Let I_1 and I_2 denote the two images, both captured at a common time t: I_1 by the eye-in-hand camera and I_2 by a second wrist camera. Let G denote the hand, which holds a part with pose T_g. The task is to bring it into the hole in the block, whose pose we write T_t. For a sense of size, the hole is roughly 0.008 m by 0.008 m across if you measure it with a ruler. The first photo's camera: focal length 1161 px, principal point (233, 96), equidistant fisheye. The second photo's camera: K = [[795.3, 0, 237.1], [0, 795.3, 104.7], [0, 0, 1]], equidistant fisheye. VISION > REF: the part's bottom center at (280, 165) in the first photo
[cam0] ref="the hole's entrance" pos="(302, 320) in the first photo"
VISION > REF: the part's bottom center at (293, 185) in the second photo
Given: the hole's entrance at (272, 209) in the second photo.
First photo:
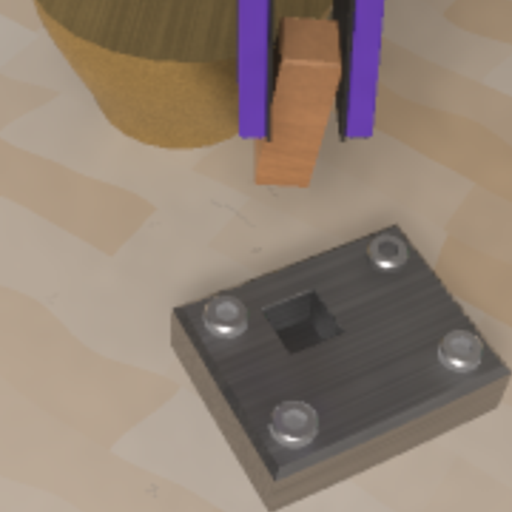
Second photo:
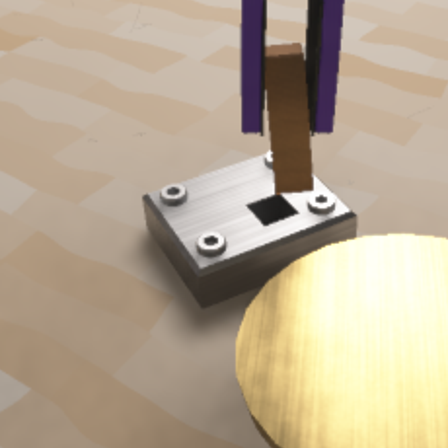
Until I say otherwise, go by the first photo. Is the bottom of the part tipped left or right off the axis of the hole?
left
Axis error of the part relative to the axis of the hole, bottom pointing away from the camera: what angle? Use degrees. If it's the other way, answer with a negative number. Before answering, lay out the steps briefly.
If it were straight, the part would be seen about 44° from end-on
It's seen about 34° from end-on
Its upper end leans 44 - 34 = 10° toward the camera, so its bottom points away from the camera
Answer: 10
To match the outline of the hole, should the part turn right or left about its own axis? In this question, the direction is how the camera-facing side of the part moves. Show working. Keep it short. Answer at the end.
Across its bottom, its midline runs from (257, 163) to (304, 166)
Matched to the hole, that would run from (260, 172) to (301, 157)
So it's rolled about 27° left
Answer: right
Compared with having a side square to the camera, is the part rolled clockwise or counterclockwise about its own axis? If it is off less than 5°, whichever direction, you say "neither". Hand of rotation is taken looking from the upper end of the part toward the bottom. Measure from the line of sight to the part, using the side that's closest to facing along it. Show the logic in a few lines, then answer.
Across its bottom, its midline runs from (257, 163) to (304, 166)
Square to the camera, that would run from (258, 159) to (303, 170)
So it's rolled about 12° counterclockwise
Answer: counterclockwise
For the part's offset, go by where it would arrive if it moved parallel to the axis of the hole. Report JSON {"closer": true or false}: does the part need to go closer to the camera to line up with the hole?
{"closer": true}
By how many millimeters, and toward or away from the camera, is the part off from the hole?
12.8 mm away from the camera.
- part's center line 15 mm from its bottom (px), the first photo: (297, 97)
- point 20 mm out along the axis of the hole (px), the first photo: (318, 223)
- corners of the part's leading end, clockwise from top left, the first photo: (257, 144), (303, 147), (304, 186), (257, 183)
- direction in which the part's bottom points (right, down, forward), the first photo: [-0.10, 0.59, 0.80]
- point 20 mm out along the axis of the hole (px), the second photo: (269, 129)
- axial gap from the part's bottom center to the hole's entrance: 16.1 mm
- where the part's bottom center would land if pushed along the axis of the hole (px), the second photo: (294, 250)
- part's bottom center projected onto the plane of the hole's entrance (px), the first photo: (271, 243)
